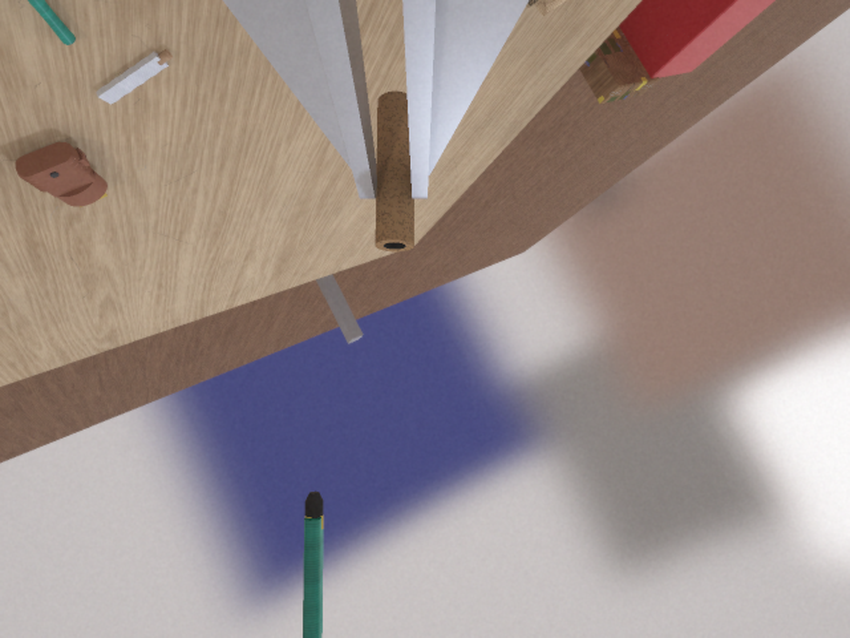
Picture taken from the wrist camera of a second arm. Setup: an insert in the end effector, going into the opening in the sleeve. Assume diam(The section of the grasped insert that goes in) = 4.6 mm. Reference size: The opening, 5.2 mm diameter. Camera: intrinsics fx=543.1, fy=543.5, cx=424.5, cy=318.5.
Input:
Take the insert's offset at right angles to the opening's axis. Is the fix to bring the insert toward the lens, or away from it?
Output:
Toward the lens, 13 mm.

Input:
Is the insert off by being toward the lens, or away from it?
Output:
Away from the lens, 13 mm.

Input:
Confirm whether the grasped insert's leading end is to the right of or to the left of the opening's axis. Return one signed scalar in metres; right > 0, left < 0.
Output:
-0.018

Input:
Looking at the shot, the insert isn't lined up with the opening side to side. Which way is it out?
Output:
Left

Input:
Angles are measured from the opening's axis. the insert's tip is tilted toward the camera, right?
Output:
yes

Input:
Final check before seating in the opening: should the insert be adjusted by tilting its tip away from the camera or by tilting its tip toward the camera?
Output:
It should be adjusted by tilting its tip 4° away from the camera.

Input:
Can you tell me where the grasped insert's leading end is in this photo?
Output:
(314, 492)

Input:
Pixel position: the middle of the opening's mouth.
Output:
(394, 245)

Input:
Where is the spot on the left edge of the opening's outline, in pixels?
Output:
(384, 245)

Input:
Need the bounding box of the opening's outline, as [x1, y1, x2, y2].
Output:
[384, 242, 405, 249]

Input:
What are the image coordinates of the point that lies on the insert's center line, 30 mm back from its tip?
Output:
(312, 619)

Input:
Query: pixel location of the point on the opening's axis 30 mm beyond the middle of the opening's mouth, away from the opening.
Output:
(393, 366)

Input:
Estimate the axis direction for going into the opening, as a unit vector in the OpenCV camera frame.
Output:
[0.00, -0.98, 0.17]

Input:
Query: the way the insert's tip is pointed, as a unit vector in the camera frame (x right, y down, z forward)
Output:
[-0.01, -0.99, 0.10]

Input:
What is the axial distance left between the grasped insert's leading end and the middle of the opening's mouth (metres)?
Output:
0.060 m

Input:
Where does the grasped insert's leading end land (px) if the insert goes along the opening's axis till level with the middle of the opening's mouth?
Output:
(322, 257)
